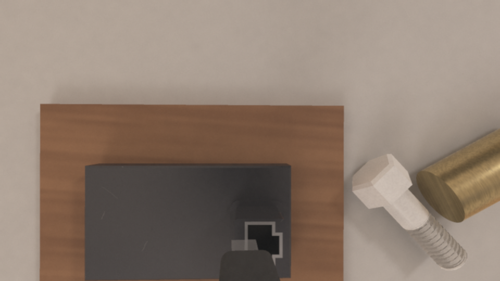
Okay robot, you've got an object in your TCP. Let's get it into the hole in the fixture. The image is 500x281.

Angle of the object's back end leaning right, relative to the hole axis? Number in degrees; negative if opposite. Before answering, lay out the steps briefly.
Leading end at (243, 260)
10 mm back along its center line: (245, 278)
If it were straight, that would be at (243, 278)
The difference has a component of 1.6 px right
At about 4.22 px/mm, that's 1.6 / 4.22 = 0.4 mm
Its back end leans asin(0.4 / 10) = 2° that way, so its leading end points left
Answer: 2
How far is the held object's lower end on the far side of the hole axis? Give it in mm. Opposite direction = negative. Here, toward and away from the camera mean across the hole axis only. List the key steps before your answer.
Leading end at (243, 260), hole at (259, 245)
Gap along the axis ≈ 7.3 mm
Pushed straight in, it lands at (243, 250)
Its miss has a component of 3.1 px to the far side
Scale that way ≈ 3.32 px/mm
Offset = 3.1 / 3.32 = 0.9 mm
Answer: 0.9
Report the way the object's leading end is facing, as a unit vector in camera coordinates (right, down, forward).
[-0.07, 0.00, 1.00]
